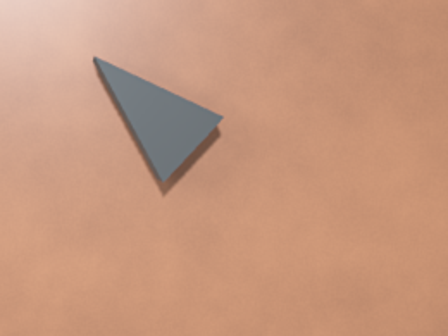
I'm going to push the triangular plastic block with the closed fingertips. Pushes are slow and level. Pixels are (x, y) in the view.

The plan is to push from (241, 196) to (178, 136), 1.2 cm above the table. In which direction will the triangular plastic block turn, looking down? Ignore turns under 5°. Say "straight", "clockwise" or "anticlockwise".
straight
